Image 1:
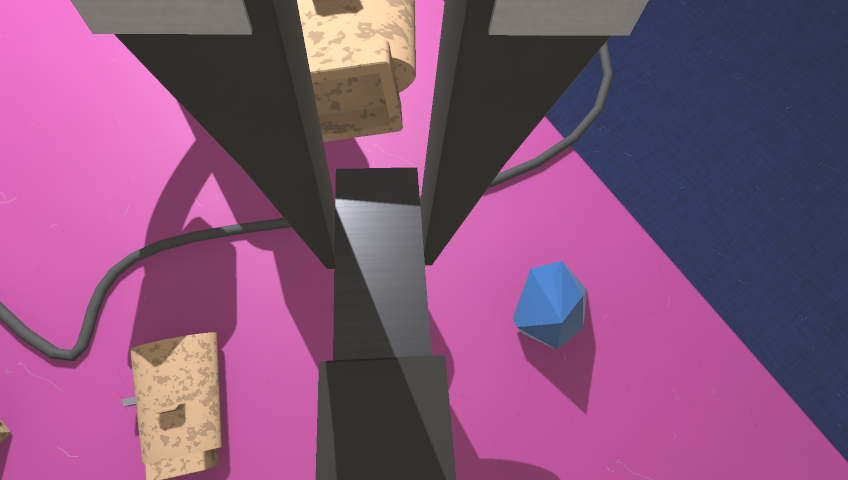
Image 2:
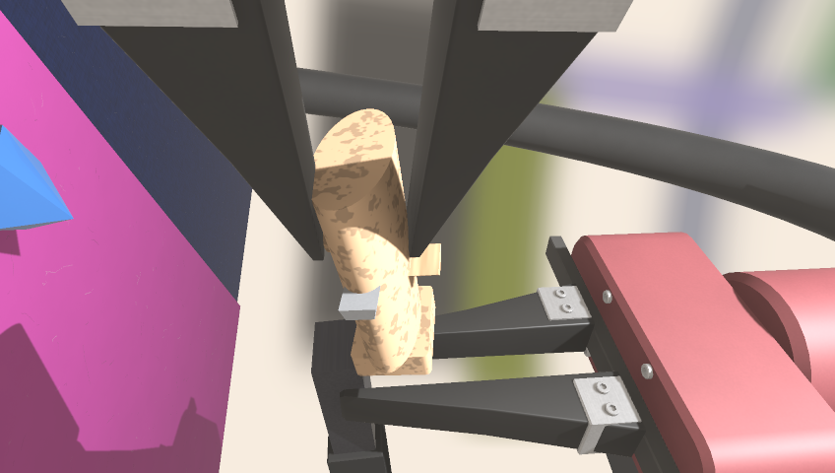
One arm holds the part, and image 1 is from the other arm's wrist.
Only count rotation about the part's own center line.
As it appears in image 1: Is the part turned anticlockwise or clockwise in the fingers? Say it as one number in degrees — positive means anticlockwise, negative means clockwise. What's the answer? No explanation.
10

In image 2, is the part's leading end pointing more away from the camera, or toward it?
Away

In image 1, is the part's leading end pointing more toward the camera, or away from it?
Toward

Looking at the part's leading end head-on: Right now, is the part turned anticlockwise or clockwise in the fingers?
Anticlockwise
